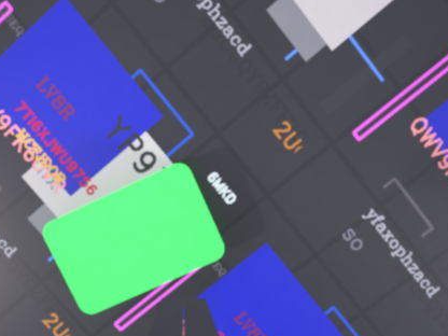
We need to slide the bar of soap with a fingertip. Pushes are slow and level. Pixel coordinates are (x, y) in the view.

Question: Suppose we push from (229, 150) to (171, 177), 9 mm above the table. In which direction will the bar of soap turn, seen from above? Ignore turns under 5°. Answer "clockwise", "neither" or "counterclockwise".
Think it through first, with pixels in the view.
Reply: In the view, it goes mostly left.
The center of mass is at (136, 236).
The push's line passes above the center of mass.
Pushing left, above the center of mass, turns it counterclockwise.
Answer: counterclockwise
